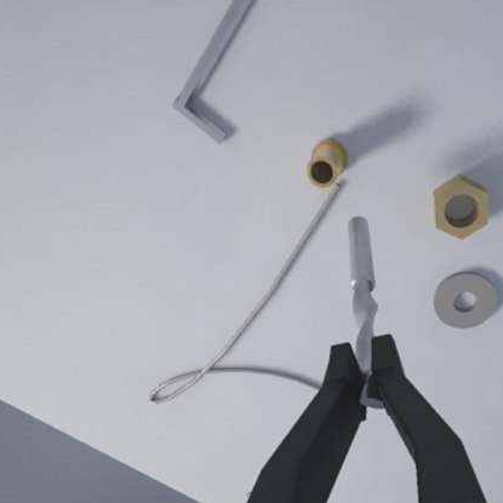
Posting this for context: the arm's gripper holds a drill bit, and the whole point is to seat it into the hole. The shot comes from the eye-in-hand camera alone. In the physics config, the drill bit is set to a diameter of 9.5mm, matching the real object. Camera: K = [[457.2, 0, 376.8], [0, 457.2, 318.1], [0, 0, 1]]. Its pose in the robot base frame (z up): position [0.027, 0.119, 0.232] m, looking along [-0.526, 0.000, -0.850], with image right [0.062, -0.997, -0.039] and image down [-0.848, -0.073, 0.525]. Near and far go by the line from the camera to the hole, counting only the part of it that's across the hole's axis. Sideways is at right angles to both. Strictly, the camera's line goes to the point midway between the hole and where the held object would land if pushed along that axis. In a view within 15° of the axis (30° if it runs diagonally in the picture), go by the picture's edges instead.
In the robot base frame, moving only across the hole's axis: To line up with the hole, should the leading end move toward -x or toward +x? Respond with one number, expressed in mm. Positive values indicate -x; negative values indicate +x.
-21
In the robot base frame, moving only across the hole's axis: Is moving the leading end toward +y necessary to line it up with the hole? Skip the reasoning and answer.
yes
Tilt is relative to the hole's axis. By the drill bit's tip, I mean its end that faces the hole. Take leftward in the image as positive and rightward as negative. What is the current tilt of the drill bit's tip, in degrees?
10.5°
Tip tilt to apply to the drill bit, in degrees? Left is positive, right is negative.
-10.5°
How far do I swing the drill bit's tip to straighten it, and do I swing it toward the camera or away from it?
8.7°, away from the camera
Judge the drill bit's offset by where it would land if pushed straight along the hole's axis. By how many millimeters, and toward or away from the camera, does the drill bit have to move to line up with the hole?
15 mm toward the camera.
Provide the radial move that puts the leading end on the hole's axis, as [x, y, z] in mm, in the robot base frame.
[21.2, 16.9, 0.0]
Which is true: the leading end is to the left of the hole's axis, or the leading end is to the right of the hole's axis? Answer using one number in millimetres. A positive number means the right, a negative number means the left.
+23
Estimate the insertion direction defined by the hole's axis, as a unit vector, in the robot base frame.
[0.00, 0.00, -1.00]
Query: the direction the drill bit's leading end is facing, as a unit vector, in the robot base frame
[0.20, 0.13, -0.97]
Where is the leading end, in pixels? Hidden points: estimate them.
(358, 224)
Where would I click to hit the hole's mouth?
(321, 172)
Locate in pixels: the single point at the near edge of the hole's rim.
(325, 162)
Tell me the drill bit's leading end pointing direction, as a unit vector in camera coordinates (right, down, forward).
[-0.08, -0.69, 0.72]
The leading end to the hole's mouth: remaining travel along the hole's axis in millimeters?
2 mm
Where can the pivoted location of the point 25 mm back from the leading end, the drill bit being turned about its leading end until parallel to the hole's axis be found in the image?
(353, 245)
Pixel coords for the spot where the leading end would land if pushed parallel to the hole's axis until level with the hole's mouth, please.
(358, 222)
